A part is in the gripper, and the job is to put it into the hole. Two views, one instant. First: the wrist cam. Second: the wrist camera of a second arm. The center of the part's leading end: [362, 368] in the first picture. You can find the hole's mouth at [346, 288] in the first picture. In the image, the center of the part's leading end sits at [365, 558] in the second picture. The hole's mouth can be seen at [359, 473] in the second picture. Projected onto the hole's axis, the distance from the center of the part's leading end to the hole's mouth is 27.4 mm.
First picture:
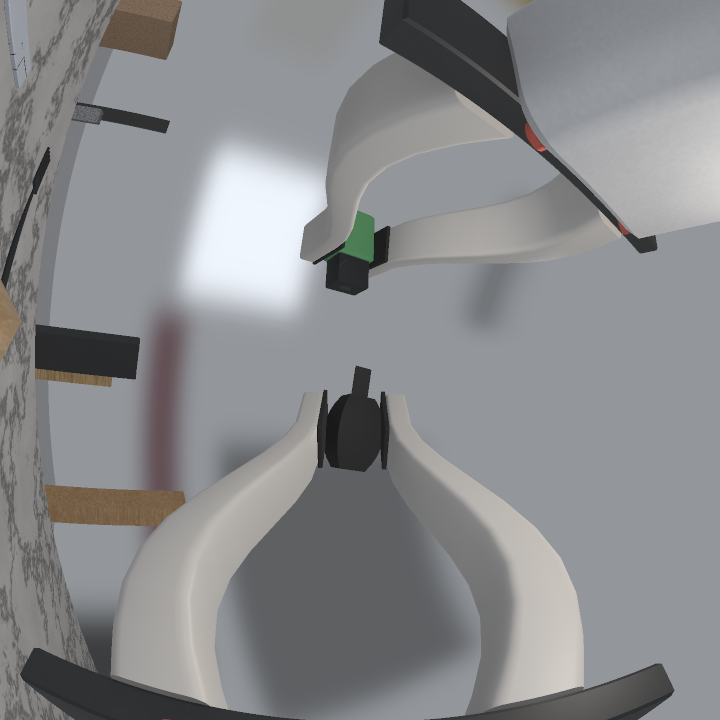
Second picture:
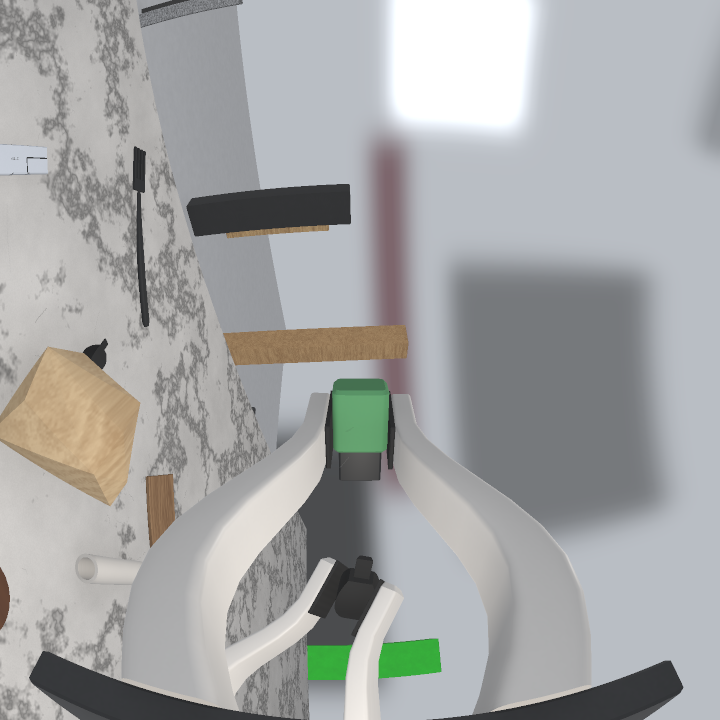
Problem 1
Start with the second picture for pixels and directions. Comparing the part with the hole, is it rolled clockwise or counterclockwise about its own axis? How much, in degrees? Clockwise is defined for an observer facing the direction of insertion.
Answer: 7° counterclockwise
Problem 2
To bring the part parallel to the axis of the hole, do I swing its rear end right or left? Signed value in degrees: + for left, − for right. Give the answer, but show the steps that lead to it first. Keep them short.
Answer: Tip at [365, 558]
30 mm back along its center line: [353, 612]
If it were straight, that would be at [363, 613]
The difference has a component of 10.4 px left
At about 2.79 px/mm, that's 10.4 / 2.79 = 3.7 mm
Its rear end leans asin(3.7 / 30) = 7° that way, so its tip points right
Answer: -7
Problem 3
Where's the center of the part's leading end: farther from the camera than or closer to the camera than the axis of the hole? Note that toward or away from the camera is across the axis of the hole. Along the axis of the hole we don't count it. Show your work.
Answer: The second picture: tip at [365, 558], hole at [359, 473]
The first picture: tip at [362, 368], hole at [346, 288]
Let g be the gap along the axis, d the offset away from the second picture's camera, and s the offset to the right in the second picture
s ≈ 2.2 mm
In the second picture it looks 27.4 mm out along the axis: 0.85 g - 0.53 d + 0.01 s = 27.4
In the first picture it looks 23.2 mm out along the axis: 0.92 g + 0.33 d + 0.19 s = 23.2
Solving: g = 27.5 mm, d = -7.6 mm
Answer: closer
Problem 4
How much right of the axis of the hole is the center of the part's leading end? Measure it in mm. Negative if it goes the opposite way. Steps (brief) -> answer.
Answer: Tip at [365, 558], hole at [359, 473]
Gap along the axis ≈ 27.4 mm
Pushed straight in, it lands at [367, 488]
Its miss has a component of 7.7 px right
Scale that way ≈ 3.48 px/mm
Offset = 7.7 / 3.48 = 2.2 mm
Answer: 2.2
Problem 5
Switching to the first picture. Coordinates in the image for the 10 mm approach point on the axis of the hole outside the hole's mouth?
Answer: [345, 317]
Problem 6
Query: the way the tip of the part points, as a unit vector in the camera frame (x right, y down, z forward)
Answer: [0.14, -0.95, 0.27]
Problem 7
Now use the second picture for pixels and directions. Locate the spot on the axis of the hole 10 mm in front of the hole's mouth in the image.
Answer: [359, 500]
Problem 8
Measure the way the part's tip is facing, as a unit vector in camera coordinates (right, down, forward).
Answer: [0.13, -0.95, -0.28]
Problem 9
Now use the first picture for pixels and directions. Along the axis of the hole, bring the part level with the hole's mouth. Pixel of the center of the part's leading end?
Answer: [365, 282]
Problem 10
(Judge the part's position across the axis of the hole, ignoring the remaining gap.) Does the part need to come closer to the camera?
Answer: No.
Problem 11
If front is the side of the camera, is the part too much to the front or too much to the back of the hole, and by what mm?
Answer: Too much to the front, 5.6 mm.
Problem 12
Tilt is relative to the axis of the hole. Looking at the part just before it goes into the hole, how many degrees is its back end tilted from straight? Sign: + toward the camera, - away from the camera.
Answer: +3°
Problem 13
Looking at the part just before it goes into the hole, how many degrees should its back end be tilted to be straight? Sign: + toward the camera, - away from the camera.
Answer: -3°
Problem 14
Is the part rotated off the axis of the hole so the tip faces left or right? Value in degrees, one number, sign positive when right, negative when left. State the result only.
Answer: 6
